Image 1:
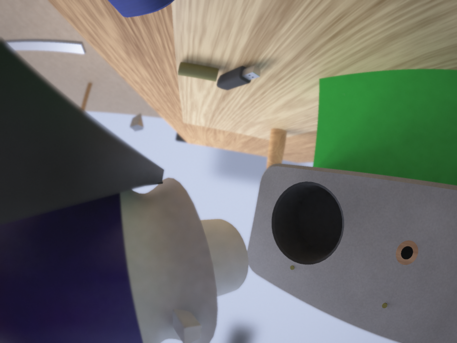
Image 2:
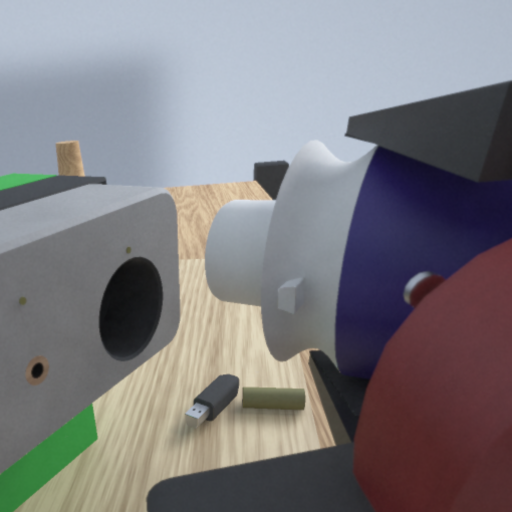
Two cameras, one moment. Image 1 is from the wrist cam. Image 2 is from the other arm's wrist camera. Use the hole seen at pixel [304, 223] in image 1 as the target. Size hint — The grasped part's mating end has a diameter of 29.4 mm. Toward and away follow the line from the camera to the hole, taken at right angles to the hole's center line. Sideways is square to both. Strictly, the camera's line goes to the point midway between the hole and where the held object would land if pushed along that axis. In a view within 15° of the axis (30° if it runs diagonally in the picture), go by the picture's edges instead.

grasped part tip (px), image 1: (223, 255)
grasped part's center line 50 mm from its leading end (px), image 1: (85, 269)
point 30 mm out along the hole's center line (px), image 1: (252, 232)
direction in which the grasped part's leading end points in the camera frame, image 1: [0.80, 0.08, 0.60]
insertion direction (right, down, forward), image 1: [0.78, 0.12, 0.62]
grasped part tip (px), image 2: (227, 251)
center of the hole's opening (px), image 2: (133, 310)
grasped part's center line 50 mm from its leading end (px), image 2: (419, 266)
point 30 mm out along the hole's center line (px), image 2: (217, 330)
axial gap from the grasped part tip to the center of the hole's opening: 23.7 mm
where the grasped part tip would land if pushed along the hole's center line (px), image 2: (161, 243)
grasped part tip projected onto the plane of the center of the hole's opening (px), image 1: (263, 246)
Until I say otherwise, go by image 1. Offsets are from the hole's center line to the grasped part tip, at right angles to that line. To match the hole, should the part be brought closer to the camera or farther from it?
Closer
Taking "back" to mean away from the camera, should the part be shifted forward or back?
forward
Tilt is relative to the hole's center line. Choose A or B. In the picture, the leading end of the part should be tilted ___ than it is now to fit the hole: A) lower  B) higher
A
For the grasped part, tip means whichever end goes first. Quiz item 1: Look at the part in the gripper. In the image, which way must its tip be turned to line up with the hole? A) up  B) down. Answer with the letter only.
B
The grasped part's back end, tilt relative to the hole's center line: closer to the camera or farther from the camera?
farther
